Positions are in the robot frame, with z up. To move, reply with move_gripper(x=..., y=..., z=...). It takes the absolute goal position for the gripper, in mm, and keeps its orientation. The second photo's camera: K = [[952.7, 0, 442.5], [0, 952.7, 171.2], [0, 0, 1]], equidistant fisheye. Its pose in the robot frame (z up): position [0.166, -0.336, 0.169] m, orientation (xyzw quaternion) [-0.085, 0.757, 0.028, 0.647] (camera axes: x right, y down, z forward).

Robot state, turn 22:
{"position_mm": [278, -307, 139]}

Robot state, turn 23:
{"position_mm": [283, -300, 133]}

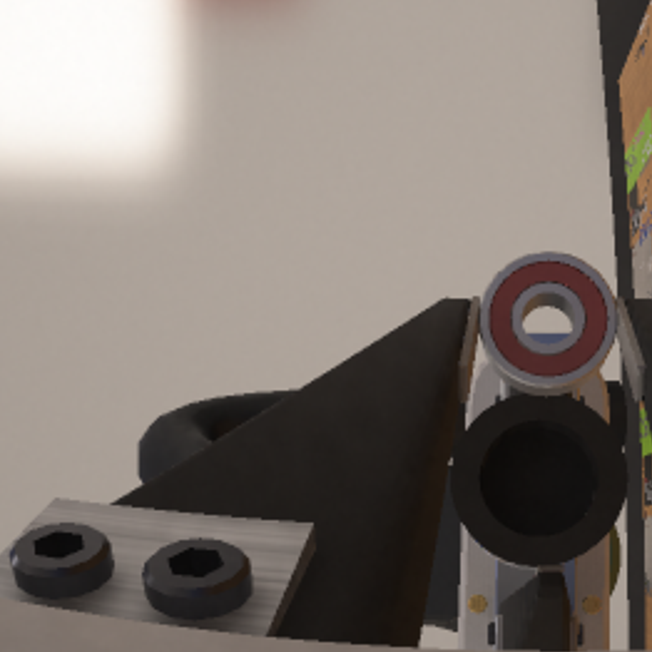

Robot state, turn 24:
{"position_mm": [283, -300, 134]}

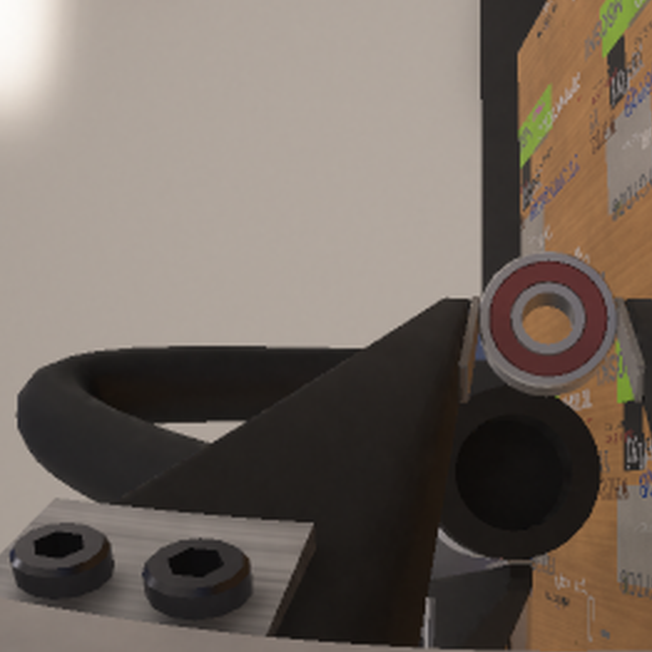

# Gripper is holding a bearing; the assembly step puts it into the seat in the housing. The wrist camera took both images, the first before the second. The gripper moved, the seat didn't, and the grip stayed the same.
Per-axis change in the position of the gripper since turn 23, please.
[0, 0, 1]
